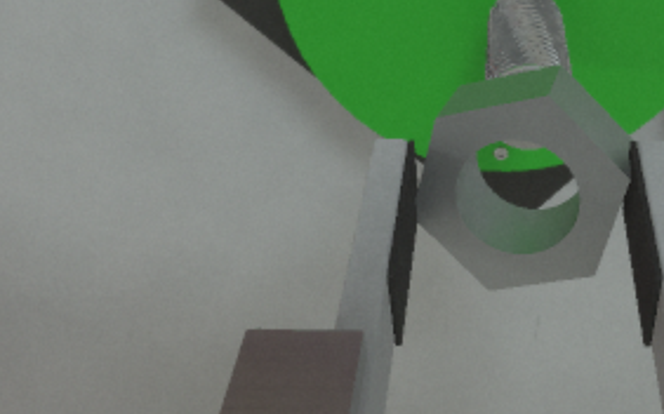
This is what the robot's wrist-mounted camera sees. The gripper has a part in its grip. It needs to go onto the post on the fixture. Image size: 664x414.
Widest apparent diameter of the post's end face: 88 px
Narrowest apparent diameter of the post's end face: 79 px
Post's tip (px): (529, 109)
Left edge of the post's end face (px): (485, 112)
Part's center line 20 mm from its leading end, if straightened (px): (534, 207)
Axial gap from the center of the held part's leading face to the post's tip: 29.1 mm
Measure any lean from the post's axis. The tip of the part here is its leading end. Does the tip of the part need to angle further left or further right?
Further left
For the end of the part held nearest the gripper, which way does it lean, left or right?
left
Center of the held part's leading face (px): (532, 158)
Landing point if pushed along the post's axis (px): (529, 102)
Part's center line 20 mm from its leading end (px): (517, 197)
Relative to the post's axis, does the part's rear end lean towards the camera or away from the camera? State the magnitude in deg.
Towards, 6 deg
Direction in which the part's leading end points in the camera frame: [0.18, -0.38, 0.91]
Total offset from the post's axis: 2.1 mm
